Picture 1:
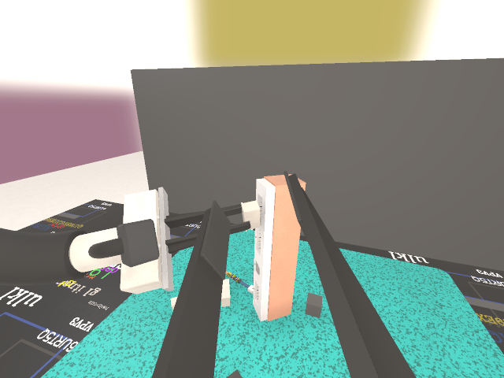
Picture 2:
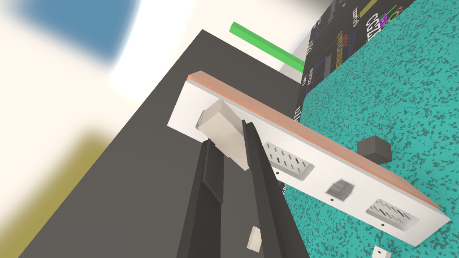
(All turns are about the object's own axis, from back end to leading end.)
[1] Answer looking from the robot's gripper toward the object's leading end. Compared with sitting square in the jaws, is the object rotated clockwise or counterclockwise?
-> Counterclockwise
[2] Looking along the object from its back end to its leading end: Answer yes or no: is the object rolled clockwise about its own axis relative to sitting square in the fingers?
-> No
